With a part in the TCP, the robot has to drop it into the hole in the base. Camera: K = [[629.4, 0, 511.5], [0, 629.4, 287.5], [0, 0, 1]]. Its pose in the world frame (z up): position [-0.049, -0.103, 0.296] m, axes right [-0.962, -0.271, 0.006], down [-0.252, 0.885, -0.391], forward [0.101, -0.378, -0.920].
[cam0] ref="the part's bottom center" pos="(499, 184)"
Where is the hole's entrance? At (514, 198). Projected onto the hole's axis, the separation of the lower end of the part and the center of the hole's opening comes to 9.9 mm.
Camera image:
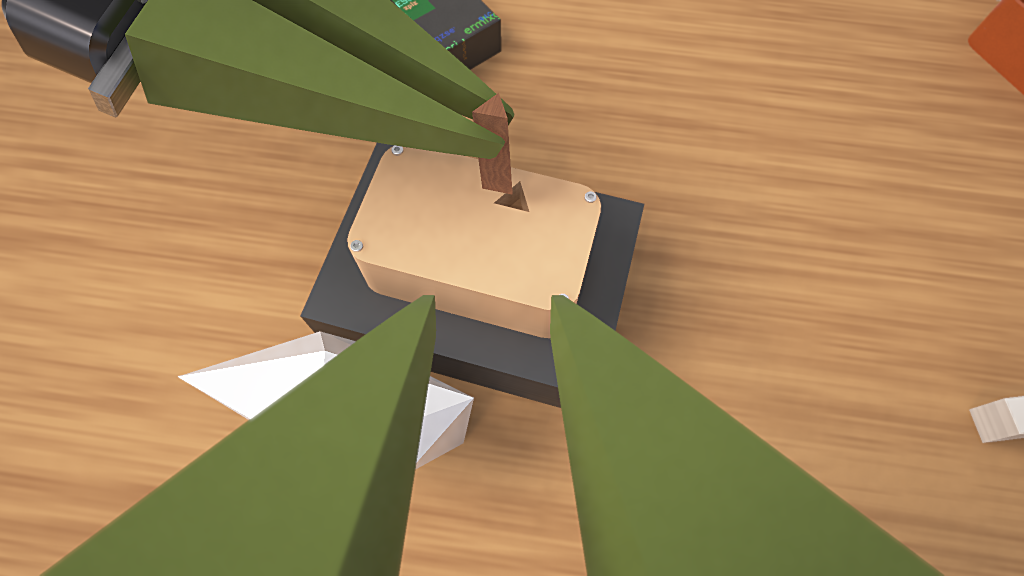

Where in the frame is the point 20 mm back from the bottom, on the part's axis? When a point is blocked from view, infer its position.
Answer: (496, 150)
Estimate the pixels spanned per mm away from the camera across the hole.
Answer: 2.1
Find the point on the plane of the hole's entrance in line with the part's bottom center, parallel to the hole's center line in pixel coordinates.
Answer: (500, 197)
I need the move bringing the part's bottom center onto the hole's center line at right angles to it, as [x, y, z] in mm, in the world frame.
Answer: [-5.8, -1.1, 0.0]
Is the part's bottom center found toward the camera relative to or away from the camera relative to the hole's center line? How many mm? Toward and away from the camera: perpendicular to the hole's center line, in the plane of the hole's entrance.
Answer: 0.6 mm away
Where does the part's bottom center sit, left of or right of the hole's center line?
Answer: left
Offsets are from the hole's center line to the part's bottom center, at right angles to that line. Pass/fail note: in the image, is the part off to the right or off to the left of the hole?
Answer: Off to the left
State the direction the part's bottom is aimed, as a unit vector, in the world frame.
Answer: [-0.08, 0.10, -0.99]
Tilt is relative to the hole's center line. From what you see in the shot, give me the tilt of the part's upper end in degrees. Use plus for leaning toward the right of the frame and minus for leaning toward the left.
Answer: -3°
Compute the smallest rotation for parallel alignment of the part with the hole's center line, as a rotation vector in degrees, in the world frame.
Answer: [-6, -4, 0]
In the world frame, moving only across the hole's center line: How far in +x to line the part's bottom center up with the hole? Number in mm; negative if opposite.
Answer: -5.8
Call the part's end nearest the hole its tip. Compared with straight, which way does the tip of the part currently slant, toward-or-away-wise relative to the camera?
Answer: Toward the camera
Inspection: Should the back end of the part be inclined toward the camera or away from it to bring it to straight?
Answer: The back end should be inclined 7° toward the camera.
